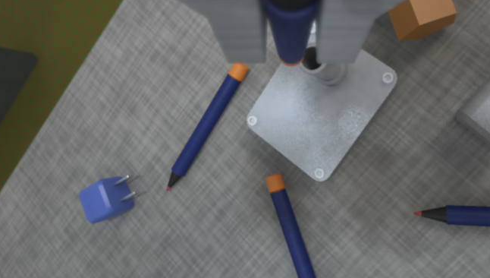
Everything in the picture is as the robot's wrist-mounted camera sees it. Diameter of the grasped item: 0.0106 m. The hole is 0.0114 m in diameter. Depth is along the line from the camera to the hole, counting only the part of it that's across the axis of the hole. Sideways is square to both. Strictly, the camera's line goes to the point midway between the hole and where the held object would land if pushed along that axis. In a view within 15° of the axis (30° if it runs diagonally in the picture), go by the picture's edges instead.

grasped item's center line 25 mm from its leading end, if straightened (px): (267, 40)
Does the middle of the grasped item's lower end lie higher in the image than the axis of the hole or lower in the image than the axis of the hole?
lower
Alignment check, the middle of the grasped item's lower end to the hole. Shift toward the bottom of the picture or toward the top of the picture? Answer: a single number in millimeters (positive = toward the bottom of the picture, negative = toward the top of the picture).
-3
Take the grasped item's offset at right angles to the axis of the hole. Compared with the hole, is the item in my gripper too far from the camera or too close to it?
It's too close to the camera.
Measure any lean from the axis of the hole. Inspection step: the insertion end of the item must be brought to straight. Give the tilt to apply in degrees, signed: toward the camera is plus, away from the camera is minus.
18°
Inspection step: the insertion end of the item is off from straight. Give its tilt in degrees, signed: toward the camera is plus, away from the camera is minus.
-18°
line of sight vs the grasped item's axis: 7°
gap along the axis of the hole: 31 mm
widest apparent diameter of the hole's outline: 24 px
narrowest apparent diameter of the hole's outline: 22 px
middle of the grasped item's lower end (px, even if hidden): (291, 53)
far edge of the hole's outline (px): (302, 52)
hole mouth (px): (312, 58)
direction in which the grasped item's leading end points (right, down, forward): [0.00, -0.06, 1.00]
